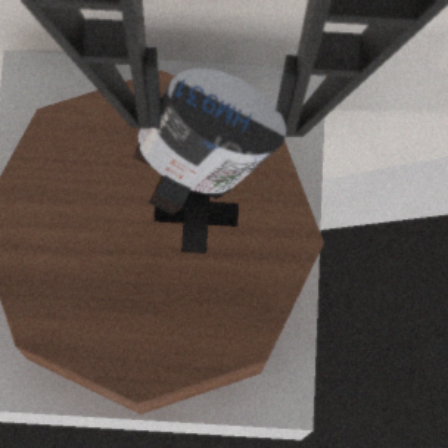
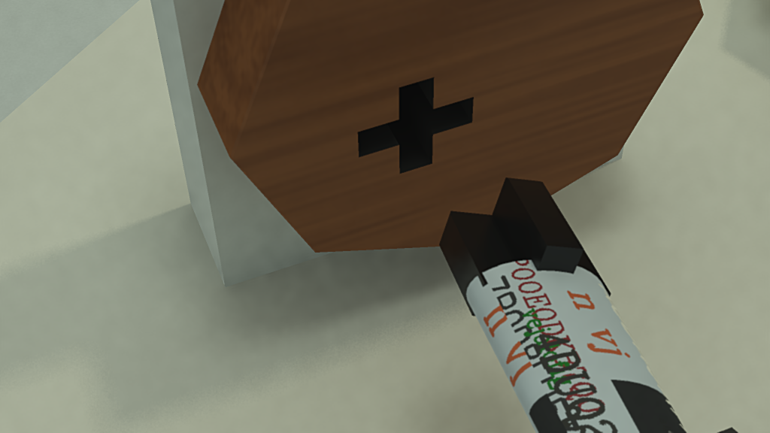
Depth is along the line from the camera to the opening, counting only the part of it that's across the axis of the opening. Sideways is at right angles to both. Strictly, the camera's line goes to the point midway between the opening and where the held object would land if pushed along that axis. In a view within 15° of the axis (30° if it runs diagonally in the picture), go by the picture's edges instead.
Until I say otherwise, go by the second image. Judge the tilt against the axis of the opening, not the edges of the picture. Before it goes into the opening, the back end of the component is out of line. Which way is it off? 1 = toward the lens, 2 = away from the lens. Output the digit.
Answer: 1

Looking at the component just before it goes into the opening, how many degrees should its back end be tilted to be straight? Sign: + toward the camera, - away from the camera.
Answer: -16.3°

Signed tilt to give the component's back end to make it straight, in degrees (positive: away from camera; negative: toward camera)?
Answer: +16.3°

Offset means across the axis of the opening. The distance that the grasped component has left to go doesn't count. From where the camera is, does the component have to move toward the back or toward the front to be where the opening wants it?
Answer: front

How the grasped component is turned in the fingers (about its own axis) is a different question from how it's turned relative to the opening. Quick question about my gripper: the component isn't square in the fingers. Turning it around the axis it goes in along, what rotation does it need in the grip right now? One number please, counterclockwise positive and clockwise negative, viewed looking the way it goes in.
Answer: 22.3°

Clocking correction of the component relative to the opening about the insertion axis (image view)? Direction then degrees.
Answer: CCW 21.1 deg

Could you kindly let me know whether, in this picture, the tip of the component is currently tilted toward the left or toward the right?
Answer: The tip is tilted toward the right.

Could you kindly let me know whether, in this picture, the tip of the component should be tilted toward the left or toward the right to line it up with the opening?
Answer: The tip should be tilted toward the left.

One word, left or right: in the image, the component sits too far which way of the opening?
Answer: right

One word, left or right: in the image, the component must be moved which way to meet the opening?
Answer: left
